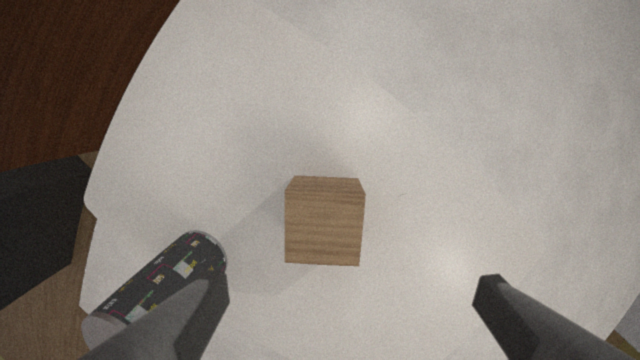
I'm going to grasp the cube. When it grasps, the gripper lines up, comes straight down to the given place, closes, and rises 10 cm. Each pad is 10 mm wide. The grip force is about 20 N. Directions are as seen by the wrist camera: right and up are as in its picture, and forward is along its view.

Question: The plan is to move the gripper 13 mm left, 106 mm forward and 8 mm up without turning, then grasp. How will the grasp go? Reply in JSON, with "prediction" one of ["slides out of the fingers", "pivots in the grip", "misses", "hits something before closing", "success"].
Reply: {"prediction": "success"}
